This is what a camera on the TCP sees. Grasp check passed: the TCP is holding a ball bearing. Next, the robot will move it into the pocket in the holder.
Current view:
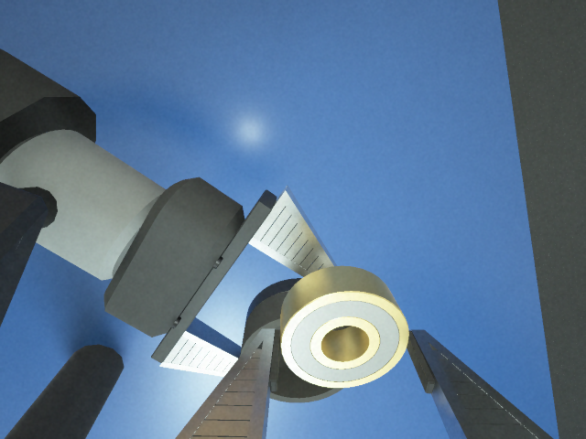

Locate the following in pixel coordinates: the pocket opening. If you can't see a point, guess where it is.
(300, 362)

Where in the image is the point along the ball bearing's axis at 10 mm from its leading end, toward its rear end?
(342, 334)

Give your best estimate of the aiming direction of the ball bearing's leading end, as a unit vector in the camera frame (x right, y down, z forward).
[-0.03, -0.39, 0.92]

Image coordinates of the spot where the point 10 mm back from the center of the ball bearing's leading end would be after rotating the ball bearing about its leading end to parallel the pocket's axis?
(342, 334)

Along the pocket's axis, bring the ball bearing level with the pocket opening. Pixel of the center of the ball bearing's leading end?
(337, 313)

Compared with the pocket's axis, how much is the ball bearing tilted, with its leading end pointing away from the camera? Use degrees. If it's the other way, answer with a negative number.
0.0

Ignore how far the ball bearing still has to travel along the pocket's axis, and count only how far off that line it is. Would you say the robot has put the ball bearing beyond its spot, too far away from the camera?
No

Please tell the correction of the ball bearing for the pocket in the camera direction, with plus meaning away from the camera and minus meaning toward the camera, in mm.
+22.7 mm
